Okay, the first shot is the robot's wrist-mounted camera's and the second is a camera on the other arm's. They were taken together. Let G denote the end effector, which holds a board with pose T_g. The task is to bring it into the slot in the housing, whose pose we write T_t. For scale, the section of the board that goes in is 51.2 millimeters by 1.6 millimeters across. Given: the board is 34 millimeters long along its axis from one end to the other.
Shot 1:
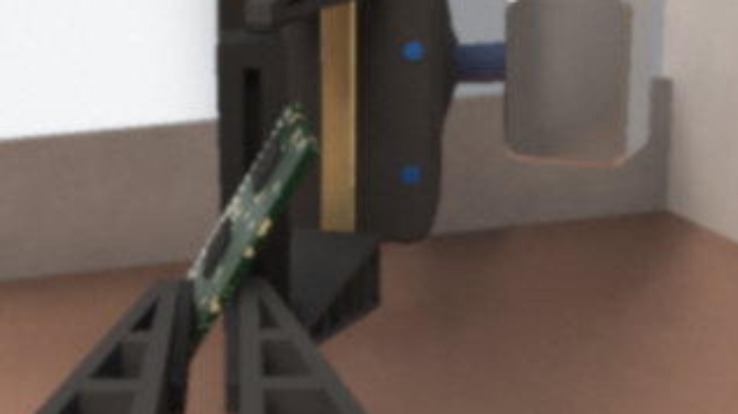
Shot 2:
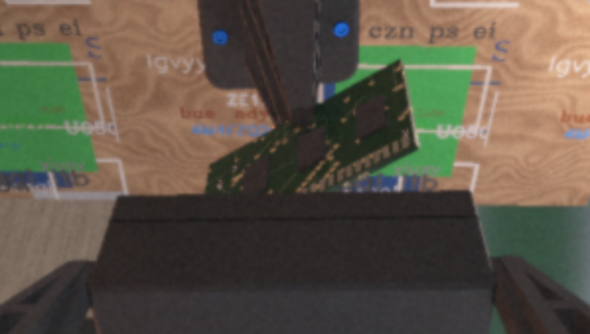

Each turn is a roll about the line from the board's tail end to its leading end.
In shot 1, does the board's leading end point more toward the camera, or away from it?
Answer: away
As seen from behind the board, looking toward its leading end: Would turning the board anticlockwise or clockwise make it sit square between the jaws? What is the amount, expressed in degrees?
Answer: anticlockwise, 31 deg
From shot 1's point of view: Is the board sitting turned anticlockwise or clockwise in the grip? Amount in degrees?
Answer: clockwise, 31 deg
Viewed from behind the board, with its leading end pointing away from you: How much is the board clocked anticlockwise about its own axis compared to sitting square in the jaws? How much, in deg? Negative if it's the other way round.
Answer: -31
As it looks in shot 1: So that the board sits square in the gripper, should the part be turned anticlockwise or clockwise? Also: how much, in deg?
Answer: anticlockwise, 31 deg
